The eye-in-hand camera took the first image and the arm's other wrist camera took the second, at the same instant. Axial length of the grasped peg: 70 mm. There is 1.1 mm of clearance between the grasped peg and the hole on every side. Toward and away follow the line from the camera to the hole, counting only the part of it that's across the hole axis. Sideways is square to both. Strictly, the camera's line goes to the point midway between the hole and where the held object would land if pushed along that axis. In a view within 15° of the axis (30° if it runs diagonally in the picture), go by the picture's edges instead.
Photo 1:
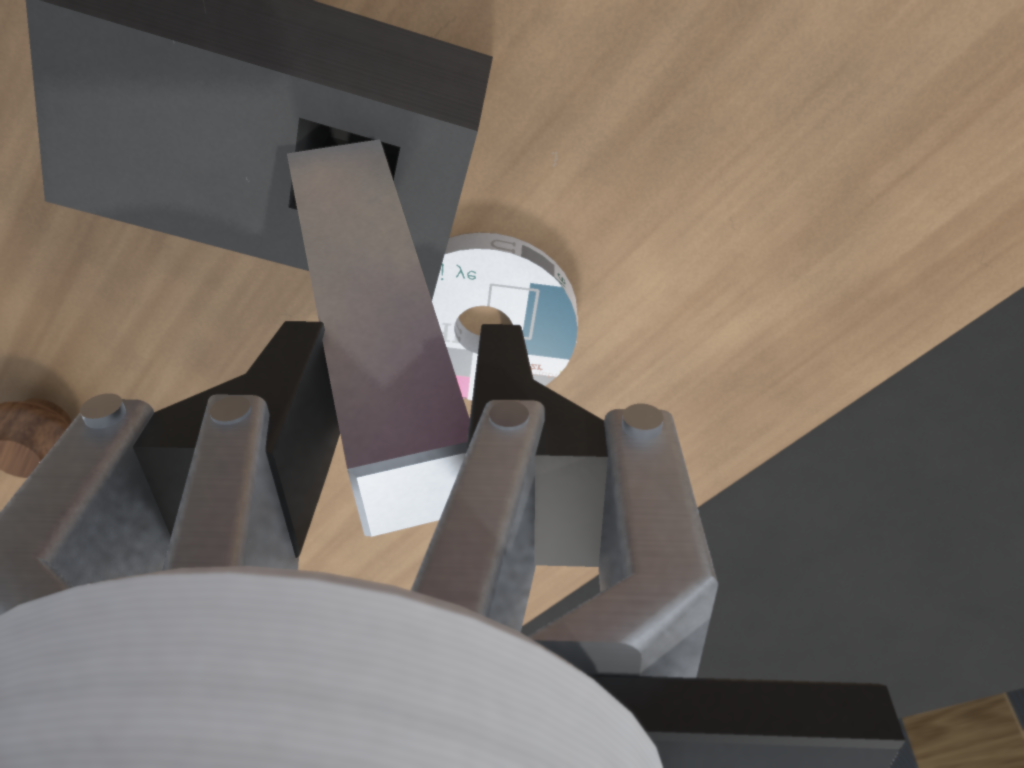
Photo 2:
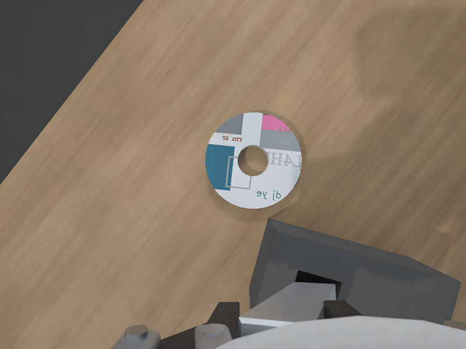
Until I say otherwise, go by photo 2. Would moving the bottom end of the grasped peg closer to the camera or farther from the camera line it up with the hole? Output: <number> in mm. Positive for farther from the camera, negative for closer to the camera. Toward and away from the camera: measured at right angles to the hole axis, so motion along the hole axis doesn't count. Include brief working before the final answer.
Photo 2: tip at (315, 304), hole at (314, 298)
Photo 1: tip at (340, 182), hole at (342, 178)
Let g be the gap along the axis, d the offset away from photo 2's camera, and s the offset to the right in photo 2
s ≈ -0.9 mm
In photo 2 it looks 2.1 mm out along the axis: 0.39 g + 0.92 d + 0.01 s = 2.1
In photo 1 it looks 0.8 mm out along the axis: 0.48 g - 0.44 d + 0.76 s = 0.8
Solving: g = 3.7 mm, d = 0.7 mm
So: -0.7
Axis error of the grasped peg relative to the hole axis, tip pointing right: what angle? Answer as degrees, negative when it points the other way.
+11
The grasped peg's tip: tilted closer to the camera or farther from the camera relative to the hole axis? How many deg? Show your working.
Tip at (315, 304)
20 mm back along its center line: (308, 314)
If it were straight, that would be at (328, 326)
The difference has a component of 18.9 px closer to the camera
At about 2.98 px/mm, that's 18.9 / 2.98 = 6.3 mm
Its back end leans asin(6.3 / 20) = 18° that way, so its tip points farther from the camera
So: Farther, 18 degrees
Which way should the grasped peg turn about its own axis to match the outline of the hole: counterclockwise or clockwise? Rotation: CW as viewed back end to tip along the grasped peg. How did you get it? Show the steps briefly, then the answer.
Across its tip, its midline runs from (296, 302) to (333, 305)
Matched to the hole, that would run from (297, 297) to (333, 311)
So it's rolled about 17° counterclockwise
So: Clockwise
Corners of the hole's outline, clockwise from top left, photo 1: (299, 117), (400, 147), (382, 233), (288, 207)
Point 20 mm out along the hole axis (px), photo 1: (317, 230)
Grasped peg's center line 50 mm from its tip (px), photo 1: (391, 384)
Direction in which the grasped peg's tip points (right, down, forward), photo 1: [-0.28, -0.74, 0.61]
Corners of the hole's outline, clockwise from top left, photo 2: (298, 270), (342, 282), (330, 326), (286, 313)
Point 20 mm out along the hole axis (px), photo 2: (326, 318)
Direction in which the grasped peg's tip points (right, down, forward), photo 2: [0.35, 0.18, 0.92]
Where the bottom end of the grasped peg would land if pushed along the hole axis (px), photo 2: (313, 300)
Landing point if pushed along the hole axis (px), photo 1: (344, 173)
